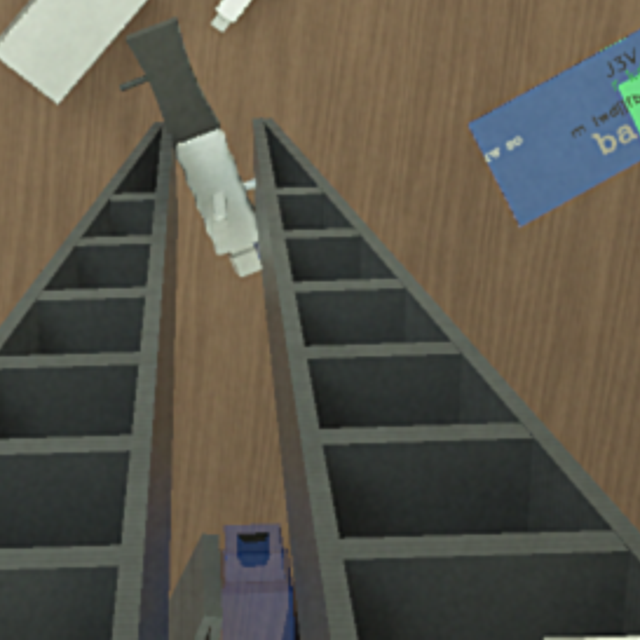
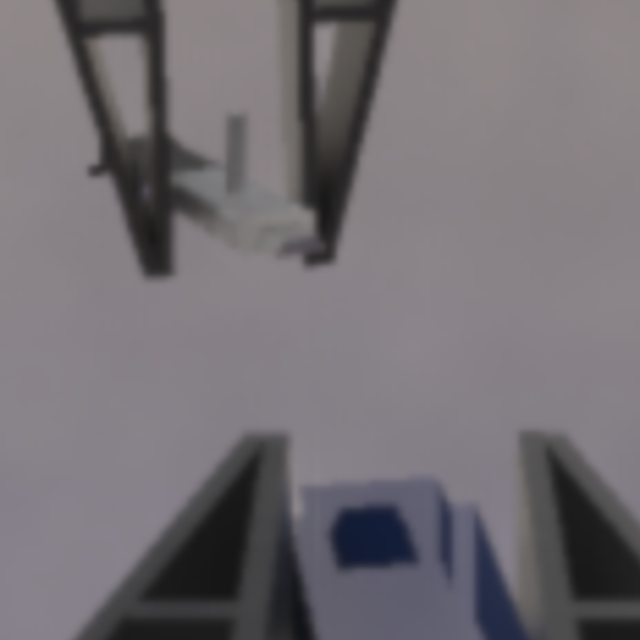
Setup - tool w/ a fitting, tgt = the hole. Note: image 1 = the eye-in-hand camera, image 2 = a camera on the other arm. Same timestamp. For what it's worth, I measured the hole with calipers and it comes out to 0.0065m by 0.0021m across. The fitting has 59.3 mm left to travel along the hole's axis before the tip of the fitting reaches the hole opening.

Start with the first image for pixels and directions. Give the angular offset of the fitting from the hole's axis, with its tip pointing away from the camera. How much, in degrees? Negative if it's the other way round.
-3
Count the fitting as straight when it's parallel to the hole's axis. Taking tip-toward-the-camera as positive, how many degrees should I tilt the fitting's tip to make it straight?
-3 degrees
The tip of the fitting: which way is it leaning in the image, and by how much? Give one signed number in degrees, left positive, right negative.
-19°
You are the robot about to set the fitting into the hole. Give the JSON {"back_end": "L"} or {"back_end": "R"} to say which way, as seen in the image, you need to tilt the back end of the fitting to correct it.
{"back_end": "R"}
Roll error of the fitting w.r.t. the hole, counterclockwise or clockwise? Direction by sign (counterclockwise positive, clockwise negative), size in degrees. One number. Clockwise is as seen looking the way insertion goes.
1
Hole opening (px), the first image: (253, 537)
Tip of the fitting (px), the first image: (251, 270)
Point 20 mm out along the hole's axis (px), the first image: (250, 452)
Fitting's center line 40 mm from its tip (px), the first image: (168, 70)
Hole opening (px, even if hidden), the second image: (368, 518)
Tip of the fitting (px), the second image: (300, 246)
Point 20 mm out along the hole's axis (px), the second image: (335, 409)
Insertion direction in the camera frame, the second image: [0.14, 0.22, -0.97]
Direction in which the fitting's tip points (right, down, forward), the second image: [0.45, 0.13, -0.88]
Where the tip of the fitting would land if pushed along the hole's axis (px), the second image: (384, 514)
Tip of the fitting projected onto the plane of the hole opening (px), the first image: (260, 538)
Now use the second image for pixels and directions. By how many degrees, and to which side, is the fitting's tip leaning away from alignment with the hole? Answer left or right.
19 degrees, right
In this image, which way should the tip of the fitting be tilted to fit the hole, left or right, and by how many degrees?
Left, 19 degrees
